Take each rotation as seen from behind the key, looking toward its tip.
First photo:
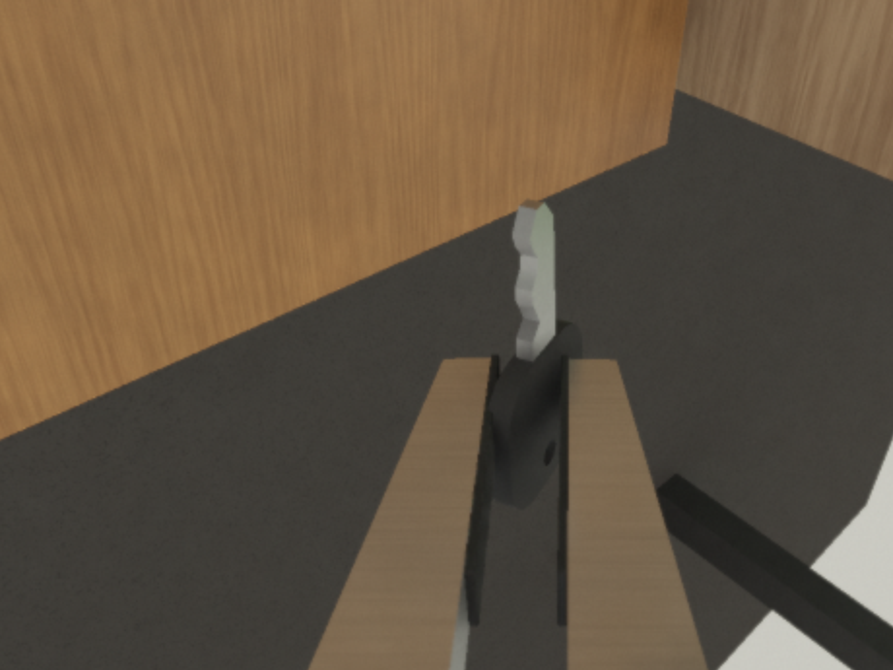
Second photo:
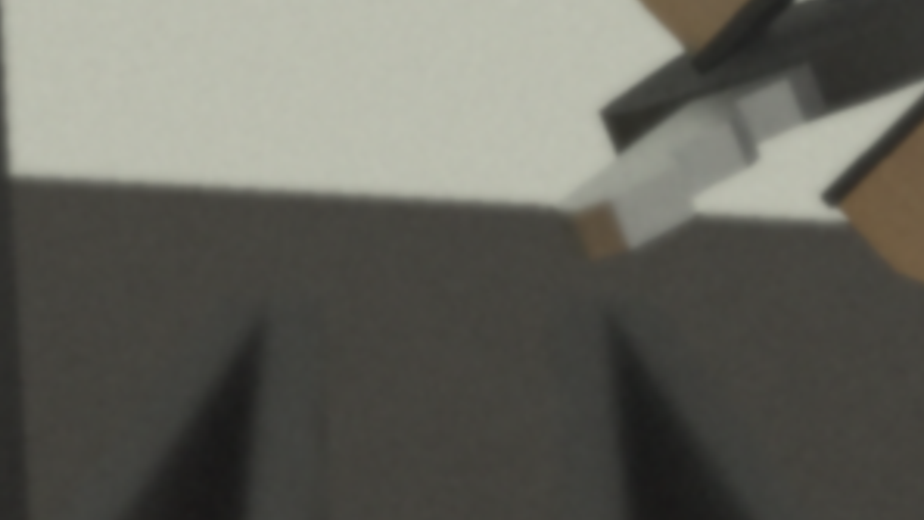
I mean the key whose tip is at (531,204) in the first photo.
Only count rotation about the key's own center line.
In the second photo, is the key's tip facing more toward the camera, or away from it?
toward

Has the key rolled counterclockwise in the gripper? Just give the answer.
yes
